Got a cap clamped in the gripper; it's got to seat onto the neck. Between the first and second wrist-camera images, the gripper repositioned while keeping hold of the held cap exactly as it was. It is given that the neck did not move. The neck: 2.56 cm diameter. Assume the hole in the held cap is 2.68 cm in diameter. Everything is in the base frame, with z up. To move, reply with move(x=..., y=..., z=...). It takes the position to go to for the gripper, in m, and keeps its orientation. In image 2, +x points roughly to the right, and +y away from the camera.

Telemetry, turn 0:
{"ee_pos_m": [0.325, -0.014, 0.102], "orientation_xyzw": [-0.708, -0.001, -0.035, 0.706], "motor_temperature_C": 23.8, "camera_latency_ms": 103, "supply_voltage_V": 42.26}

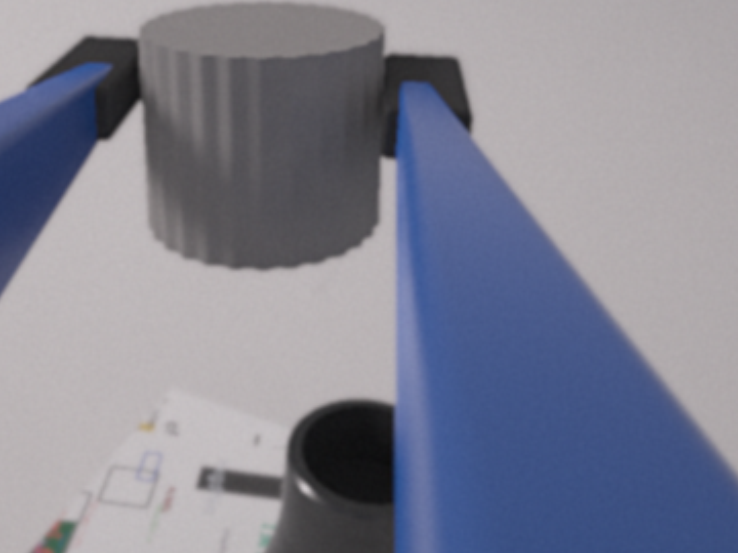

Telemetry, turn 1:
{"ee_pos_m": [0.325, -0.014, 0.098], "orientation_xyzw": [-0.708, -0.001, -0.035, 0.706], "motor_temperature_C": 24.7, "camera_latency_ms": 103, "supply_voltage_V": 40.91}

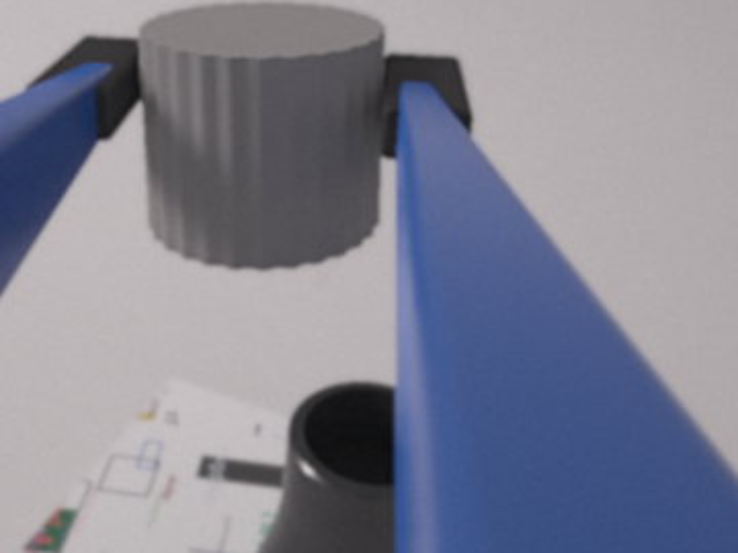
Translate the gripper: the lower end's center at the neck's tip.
move(x=0.344, y=-0.016, z=0.064)
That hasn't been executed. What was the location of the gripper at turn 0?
[0.325, -0.014, 0.102]
